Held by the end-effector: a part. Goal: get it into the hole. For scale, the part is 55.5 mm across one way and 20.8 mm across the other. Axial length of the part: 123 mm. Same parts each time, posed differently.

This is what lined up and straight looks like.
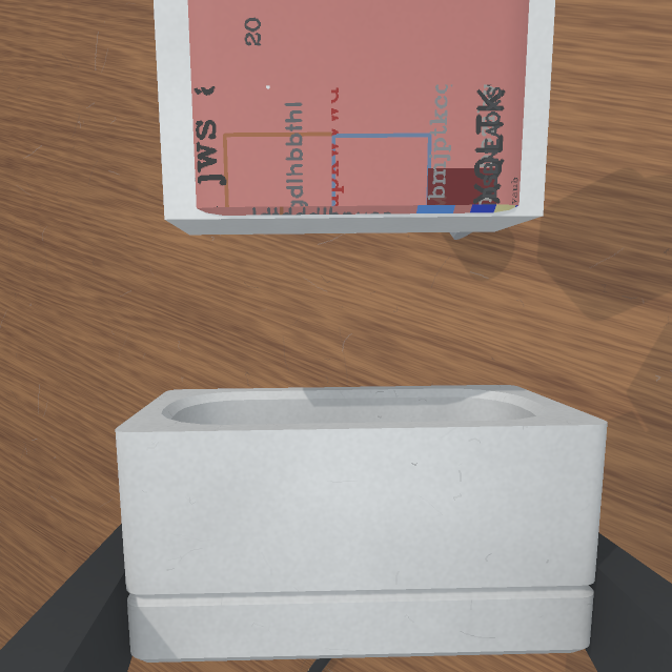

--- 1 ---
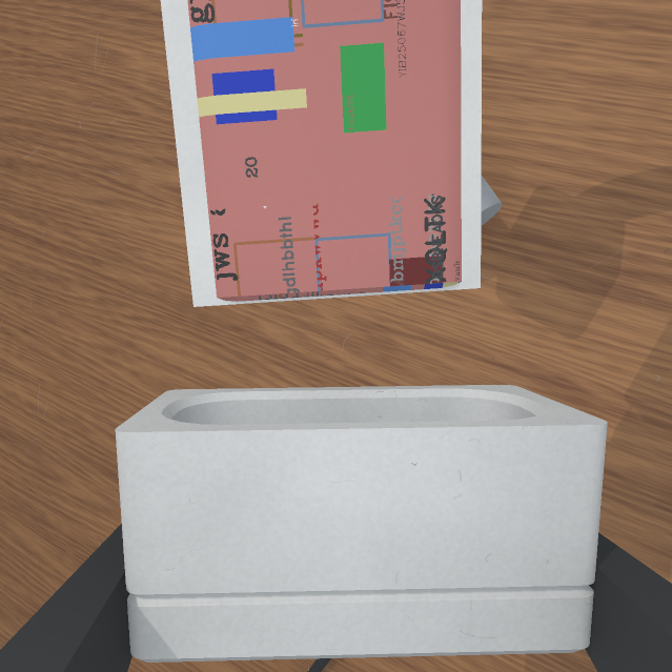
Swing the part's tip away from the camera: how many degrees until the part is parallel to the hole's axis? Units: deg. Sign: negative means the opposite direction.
-3
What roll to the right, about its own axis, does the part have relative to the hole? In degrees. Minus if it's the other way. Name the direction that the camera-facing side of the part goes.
-2
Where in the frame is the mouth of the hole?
[350, 403]
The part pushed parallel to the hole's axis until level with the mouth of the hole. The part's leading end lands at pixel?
[336, 382]

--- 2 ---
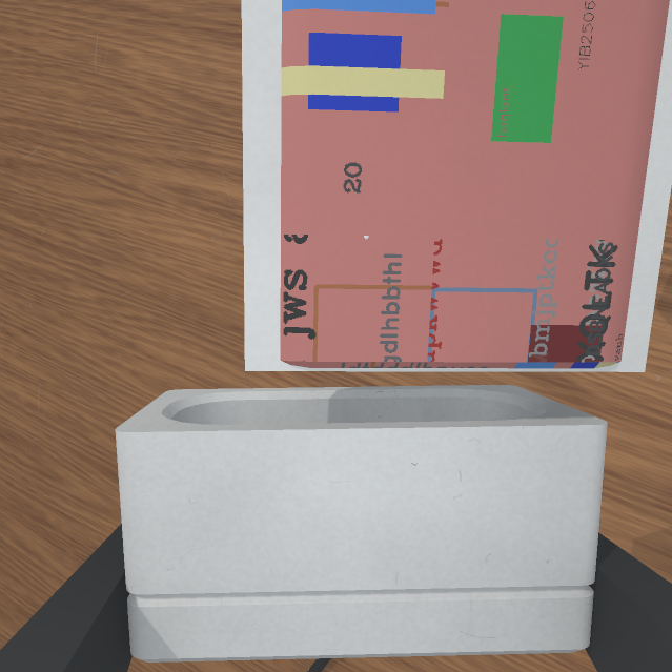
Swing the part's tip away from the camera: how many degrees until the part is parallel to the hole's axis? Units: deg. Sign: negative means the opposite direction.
-2
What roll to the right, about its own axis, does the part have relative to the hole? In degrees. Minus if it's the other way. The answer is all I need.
2
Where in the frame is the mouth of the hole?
[350, 403]
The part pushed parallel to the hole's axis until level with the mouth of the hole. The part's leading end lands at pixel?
[431, 414]

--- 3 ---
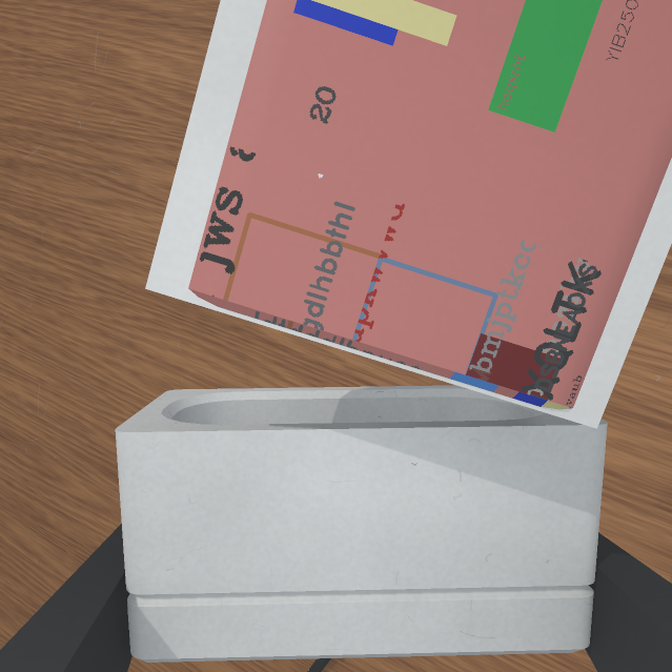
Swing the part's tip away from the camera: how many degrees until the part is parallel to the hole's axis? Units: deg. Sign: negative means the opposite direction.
2
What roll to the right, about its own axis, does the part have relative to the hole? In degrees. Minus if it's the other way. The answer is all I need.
-1
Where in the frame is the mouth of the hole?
[350, 403]
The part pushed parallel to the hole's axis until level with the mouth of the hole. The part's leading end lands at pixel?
[369, 430]
